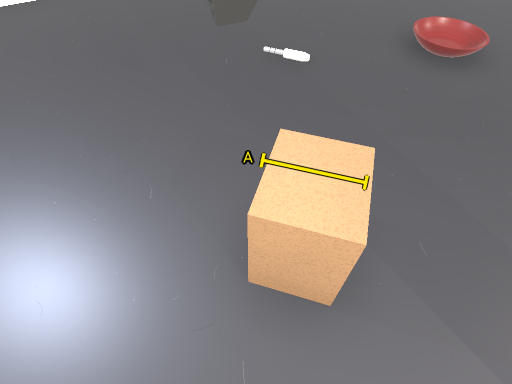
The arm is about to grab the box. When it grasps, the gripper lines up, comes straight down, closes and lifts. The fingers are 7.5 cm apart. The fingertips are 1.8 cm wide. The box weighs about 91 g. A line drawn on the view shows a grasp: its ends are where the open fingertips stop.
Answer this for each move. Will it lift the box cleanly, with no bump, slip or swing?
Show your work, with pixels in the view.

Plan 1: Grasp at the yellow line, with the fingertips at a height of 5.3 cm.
Open fingertips: [262, 160] and [365, 182]
Way in: clear.
The fingers overlap it by 3.4 cm from their tips.
Width at the pads: 5.9 cm
Once gripped, the pads press on it head-on.
Weight: about 91 g
Center of mass: [306, 220], 3.4 cm horizontally from the middle of where it's gripped
The pads can hold that.
Answer: Yes.
